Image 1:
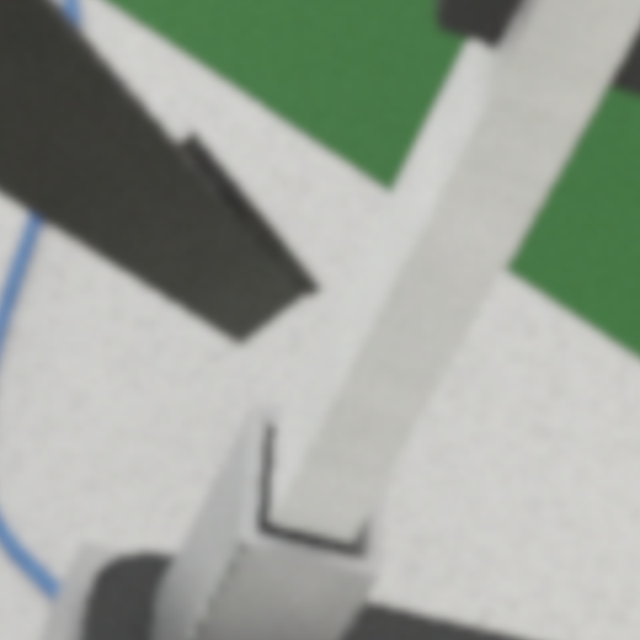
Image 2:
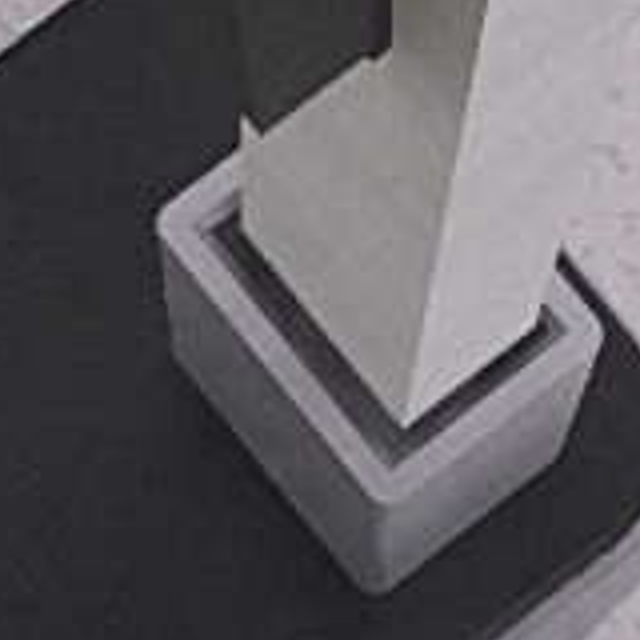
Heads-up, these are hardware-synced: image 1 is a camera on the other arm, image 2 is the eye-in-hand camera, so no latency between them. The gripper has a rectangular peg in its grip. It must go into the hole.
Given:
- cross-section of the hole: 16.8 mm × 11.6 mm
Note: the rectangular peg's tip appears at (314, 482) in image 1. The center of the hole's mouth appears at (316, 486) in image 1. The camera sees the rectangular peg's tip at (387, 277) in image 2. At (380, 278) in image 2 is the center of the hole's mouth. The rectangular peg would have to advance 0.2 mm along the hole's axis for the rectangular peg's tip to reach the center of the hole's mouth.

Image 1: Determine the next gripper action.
It's lined up and straight, so guide it straight in.
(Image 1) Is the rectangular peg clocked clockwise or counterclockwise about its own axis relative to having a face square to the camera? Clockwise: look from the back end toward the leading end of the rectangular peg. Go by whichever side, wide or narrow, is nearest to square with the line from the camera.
counterclockwise
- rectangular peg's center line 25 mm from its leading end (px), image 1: (391, 335)
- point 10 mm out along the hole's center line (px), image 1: (346, 430)
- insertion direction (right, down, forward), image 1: [-0.45, 0.66, 0.60]
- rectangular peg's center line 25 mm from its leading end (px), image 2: (403, 171)
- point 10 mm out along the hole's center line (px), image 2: (384, 238)
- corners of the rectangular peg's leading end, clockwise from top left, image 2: (241, 228), (373, 128), (533, 326), (402, 428)
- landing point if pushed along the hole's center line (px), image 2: (387, 278)
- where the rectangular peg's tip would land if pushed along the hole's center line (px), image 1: (313, 484)
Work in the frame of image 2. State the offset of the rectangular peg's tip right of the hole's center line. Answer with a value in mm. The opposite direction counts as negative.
0
